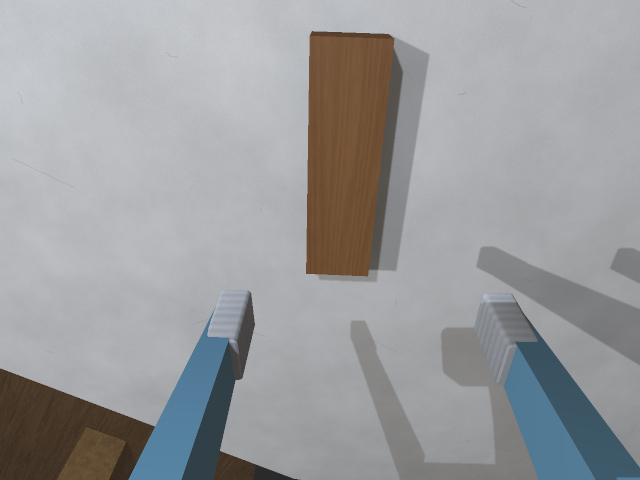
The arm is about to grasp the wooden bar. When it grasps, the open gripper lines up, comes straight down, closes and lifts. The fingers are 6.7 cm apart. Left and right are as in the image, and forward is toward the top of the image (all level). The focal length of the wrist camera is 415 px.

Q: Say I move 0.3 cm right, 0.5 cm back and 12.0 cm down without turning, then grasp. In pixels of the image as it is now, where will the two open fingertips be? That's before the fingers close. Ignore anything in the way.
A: [295, 172] and [417, 173]

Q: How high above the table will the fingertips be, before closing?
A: 1.0 cm

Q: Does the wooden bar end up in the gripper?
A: Yes
